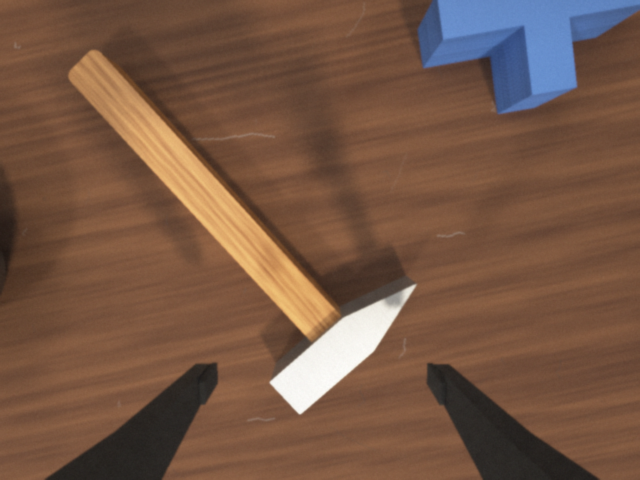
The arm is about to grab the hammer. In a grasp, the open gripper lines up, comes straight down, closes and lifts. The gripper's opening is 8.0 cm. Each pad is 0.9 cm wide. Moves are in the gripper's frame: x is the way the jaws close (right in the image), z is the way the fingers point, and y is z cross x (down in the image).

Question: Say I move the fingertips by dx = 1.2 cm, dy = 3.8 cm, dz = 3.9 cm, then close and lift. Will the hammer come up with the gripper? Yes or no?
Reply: No
